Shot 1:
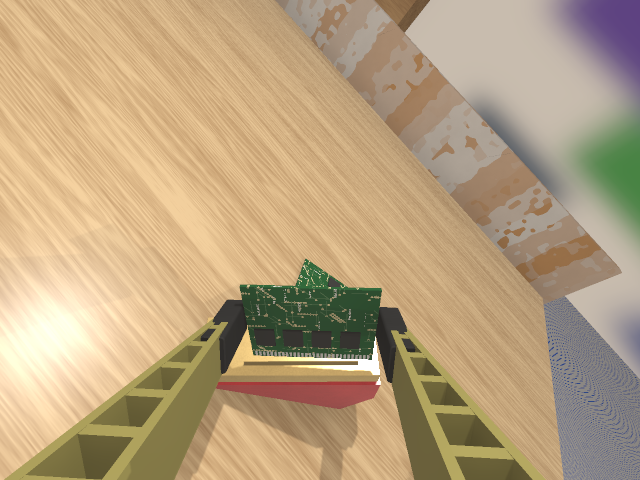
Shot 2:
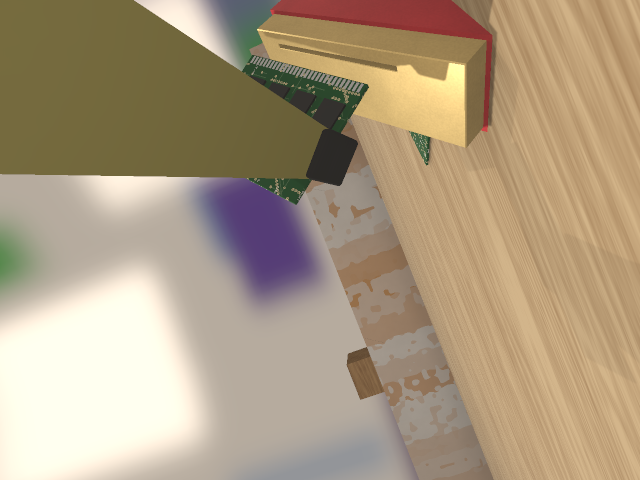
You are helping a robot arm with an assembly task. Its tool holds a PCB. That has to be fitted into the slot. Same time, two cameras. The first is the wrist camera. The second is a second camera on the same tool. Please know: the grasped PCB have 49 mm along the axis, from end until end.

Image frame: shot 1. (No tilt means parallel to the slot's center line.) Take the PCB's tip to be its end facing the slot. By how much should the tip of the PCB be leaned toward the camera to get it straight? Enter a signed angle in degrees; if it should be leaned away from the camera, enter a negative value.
-15.2°
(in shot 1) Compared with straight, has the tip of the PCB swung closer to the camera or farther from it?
closer
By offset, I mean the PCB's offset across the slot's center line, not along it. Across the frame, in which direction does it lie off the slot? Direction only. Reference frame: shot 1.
right
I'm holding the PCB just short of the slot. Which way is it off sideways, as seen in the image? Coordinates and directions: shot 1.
Right.
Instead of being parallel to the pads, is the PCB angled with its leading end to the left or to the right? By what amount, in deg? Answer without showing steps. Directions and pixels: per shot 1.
1.8° right
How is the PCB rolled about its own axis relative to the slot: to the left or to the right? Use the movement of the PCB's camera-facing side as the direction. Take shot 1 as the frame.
left
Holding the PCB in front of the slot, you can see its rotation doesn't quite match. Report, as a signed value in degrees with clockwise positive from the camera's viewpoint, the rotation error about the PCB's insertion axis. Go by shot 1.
+3.0 degrees
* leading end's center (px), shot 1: (312, 356)
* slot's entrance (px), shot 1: (301, 363)
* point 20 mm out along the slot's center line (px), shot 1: (299, 349)
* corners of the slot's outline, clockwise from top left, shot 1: (245, 361), (356, 361), (356, 365), (244, 365)
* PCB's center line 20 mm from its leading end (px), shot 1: (311, 331)
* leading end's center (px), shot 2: (304, 69)
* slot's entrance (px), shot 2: (330, 56)
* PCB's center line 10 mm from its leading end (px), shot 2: (291, 90)
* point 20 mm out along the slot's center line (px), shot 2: (297, 88)
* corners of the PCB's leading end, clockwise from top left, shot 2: (254, 54), (365, 83), (366, 86), (256, 57)
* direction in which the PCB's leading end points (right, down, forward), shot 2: [0.52, -0.85, 0.04]
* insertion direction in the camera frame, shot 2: [0.64, -0.73, 0.24]
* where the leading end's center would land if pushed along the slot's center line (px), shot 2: (319, 54)
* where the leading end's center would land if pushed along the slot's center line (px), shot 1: (312, 362)
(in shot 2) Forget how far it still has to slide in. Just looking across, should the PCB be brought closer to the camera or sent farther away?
closer
